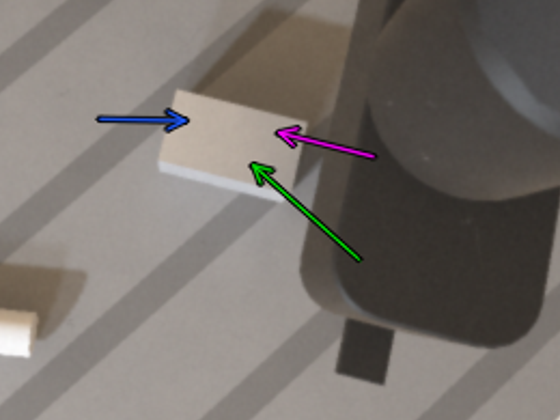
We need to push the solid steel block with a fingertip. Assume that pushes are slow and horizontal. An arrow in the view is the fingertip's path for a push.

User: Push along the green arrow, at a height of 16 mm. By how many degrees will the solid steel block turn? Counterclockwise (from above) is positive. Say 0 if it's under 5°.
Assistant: 0
